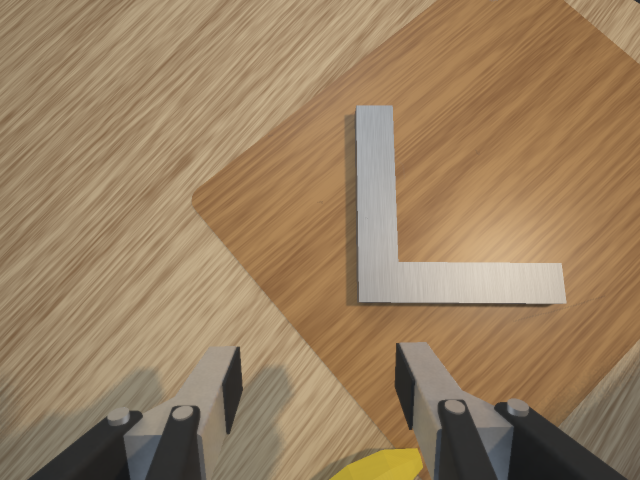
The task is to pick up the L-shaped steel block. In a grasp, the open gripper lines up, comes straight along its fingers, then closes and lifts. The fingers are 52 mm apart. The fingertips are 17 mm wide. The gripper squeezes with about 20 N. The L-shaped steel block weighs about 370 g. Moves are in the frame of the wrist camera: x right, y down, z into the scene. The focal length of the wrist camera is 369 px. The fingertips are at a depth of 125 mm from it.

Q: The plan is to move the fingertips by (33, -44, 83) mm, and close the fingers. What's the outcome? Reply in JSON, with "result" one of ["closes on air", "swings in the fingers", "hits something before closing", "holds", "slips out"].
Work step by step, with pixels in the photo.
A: Open fingertips: (331, 238) and (424, 237)
Their height above the table: 8 mm
Way in: clear.
The fingers overlap it by 7 mm from their tips.
Width at the pads: 21 mm
Once gripped, the pads press on it head-on.
Weight: about 370 g
Center of mass: (418, 235)
The pads can hold that.
Answer: {"result": "holds"}
